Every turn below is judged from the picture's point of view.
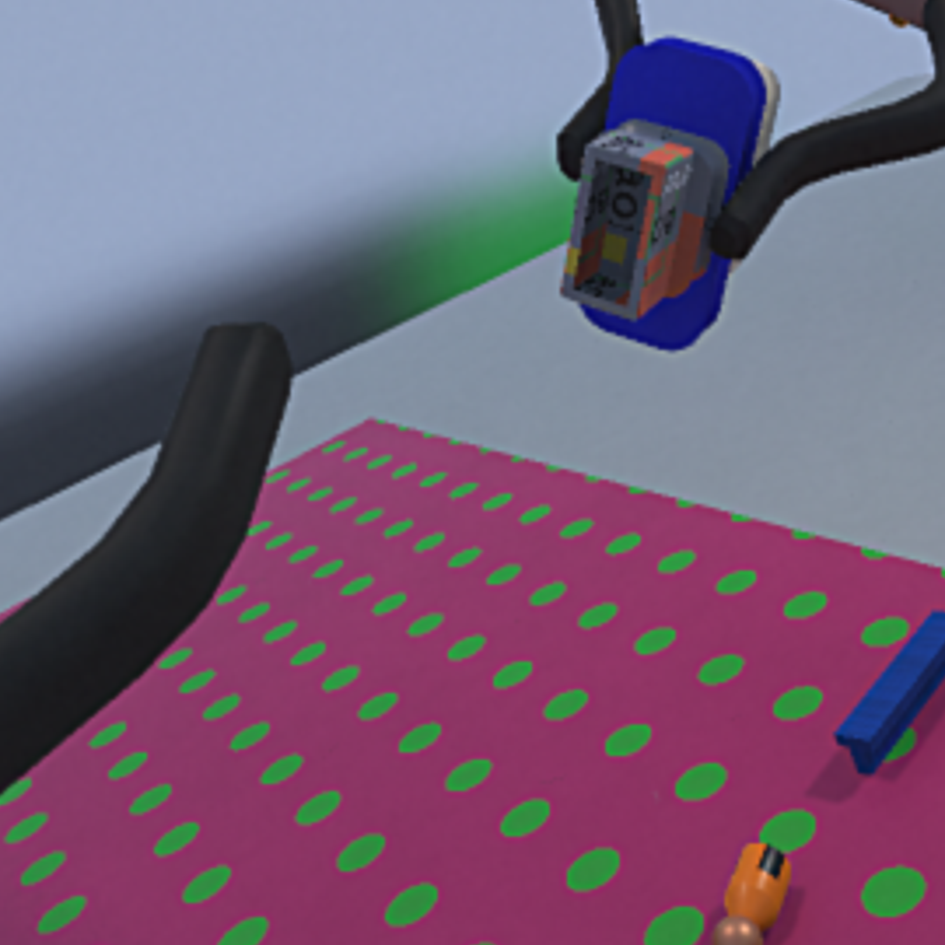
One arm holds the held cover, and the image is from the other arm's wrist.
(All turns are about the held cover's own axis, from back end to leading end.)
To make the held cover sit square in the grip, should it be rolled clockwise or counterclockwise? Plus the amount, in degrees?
9 degrees clockwise
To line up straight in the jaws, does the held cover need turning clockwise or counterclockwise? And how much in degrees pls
9 degrees clockwise
